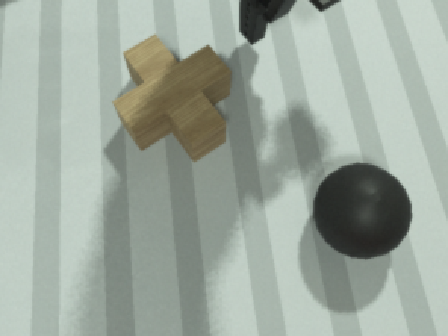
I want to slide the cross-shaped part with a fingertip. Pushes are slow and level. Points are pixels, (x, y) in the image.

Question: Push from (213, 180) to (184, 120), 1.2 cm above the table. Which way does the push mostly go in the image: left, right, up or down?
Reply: up

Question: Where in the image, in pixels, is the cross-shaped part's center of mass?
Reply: (174, 98)

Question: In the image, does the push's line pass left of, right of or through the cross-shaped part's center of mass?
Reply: Through it

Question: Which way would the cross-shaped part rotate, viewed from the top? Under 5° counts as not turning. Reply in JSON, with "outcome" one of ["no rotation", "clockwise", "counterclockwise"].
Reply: {"outcome": "no rotation"}
